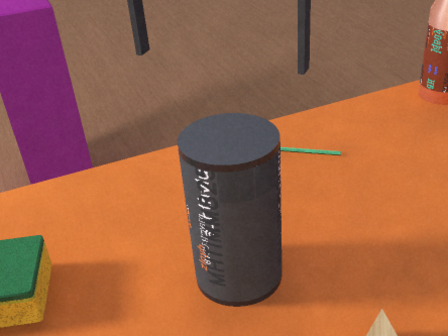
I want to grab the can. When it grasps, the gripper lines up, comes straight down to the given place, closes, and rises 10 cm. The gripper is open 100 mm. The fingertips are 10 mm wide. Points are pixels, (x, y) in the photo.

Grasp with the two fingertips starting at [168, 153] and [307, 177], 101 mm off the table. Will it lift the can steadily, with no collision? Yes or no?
Yes
